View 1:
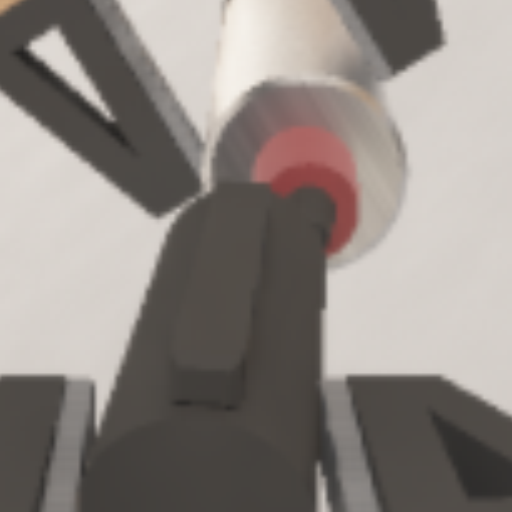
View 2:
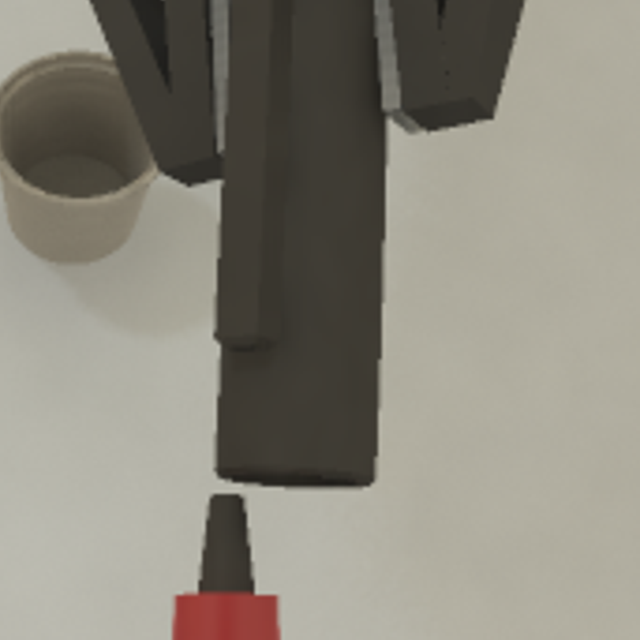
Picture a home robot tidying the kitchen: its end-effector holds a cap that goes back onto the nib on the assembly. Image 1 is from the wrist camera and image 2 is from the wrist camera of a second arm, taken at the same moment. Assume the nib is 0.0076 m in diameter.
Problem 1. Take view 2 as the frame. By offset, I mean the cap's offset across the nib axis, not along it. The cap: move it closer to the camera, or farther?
Farther
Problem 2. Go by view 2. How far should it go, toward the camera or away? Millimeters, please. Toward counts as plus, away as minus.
-1.0 mm
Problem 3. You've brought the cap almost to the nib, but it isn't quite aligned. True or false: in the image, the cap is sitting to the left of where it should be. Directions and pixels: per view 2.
False
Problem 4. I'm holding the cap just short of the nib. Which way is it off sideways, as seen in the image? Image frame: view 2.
Right.
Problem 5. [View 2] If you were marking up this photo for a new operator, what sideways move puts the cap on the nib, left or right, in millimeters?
Left, 4.4 mm
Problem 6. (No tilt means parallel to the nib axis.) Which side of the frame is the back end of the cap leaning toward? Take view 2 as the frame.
Right
